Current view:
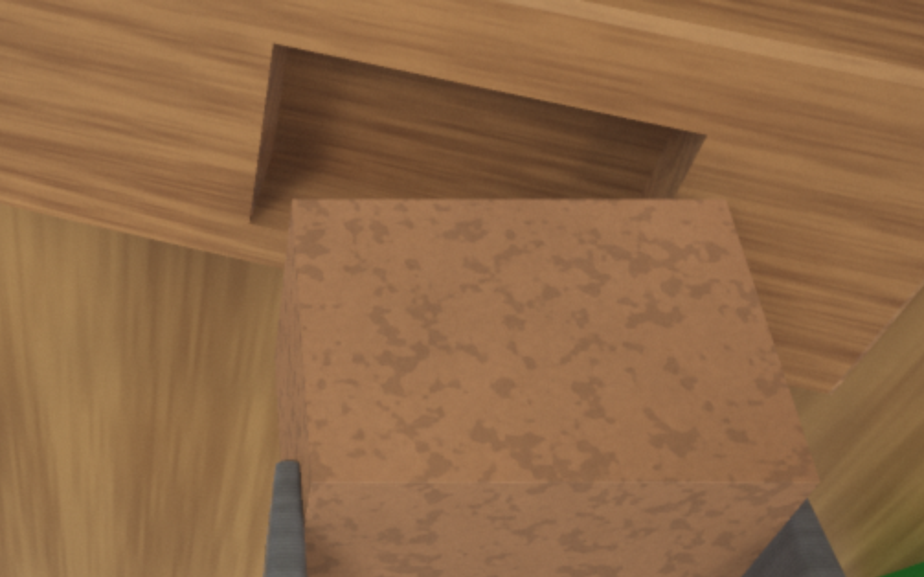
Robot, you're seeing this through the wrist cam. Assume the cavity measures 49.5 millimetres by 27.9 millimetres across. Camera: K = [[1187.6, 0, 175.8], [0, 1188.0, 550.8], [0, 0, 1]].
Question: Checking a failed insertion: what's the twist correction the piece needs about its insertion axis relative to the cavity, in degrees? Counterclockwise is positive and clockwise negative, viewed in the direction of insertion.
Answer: -3°
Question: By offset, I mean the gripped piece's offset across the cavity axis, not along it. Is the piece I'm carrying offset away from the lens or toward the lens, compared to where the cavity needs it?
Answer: It's offset away from the lens.
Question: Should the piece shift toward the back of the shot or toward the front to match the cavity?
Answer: Toward the front
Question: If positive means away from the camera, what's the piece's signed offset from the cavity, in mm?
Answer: +6.3 mm
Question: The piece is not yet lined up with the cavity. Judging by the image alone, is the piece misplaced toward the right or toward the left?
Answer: Toward the right
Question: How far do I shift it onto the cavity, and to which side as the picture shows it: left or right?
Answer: 5.4 mm to the left
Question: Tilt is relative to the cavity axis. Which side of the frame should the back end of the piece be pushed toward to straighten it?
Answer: Left
